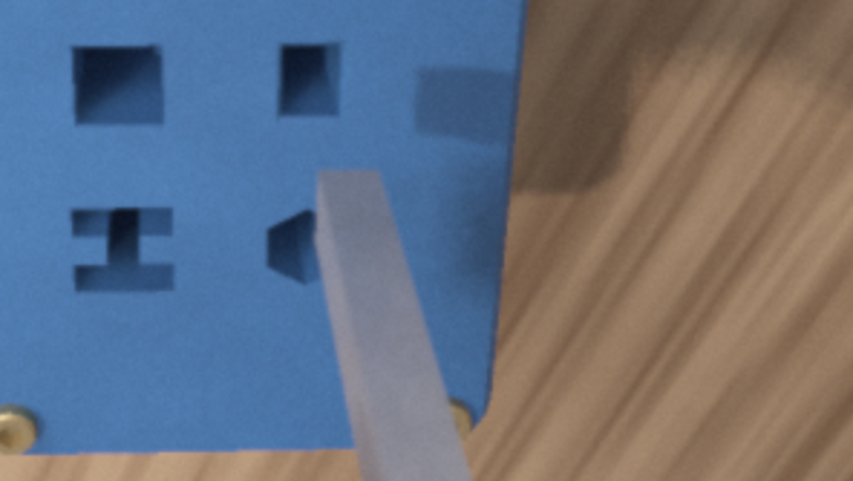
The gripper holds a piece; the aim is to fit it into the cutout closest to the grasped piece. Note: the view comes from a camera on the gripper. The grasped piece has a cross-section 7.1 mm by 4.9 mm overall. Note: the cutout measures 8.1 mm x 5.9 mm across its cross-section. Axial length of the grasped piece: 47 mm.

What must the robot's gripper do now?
It's lined up and straight, so slide it straight in.
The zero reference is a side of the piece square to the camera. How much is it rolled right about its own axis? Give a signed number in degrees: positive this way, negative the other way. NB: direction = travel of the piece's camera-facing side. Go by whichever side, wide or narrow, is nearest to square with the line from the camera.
13
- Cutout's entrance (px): (311, 82)
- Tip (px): (346, 205)
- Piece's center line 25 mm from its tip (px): (411, 470)
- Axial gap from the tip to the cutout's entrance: 0.0188 m
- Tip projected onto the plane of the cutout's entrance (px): (316, 82)
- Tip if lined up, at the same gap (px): (340, 205)
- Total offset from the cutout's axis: 0.0005 m
